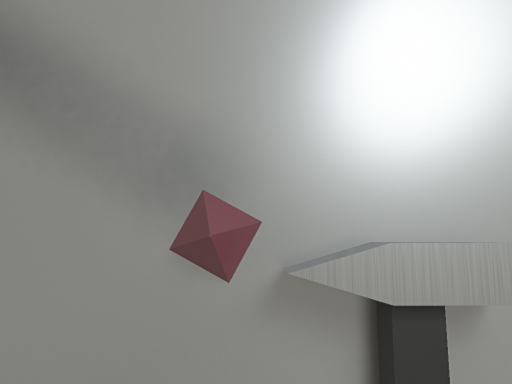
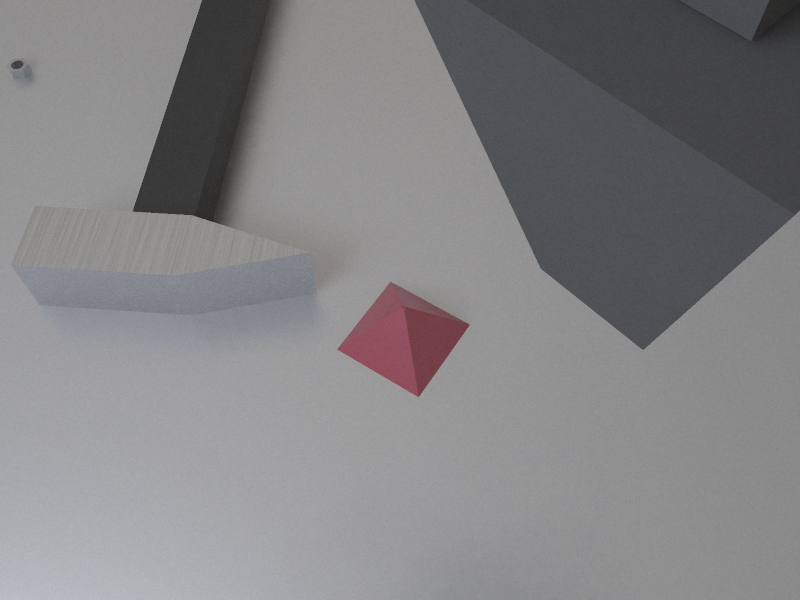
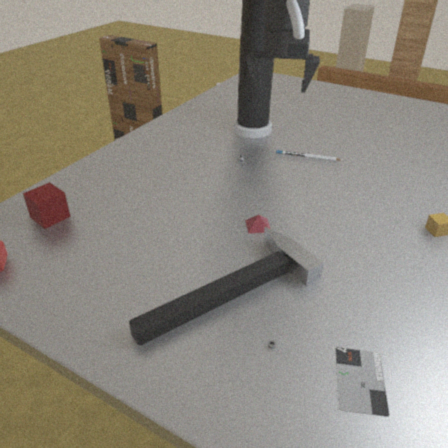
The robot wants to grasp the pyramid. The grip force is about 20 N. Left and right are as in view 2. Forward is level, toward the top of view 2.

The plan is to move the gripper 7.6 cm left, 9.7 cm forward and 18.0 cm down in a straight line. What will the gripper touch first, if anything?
Nothing
